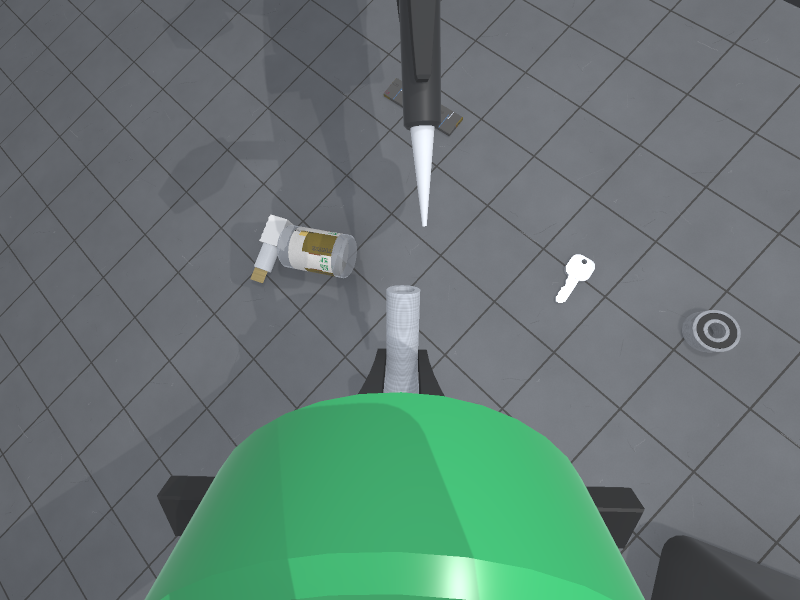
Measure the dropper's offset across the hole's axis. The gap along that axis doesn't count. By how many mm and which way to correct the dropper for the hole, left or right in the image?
7.6 mm left

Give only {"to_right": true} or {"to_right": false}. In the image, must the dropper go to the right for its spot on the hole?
{"to_right": false}

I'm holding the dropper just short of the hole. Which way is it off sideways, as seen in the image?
Right.

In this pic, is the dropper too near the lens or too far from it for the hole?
Too far

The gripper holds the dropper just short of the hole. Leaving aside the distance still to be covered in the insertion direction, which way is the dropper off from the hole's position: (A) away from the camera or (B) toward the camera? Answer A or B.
A

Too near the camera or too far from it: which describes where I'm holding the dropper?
Too far from it.

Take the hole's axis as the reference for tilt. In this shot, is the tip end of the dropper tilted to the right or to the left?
It's tilted to the right.

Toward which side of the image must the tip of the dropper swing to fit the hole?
Left
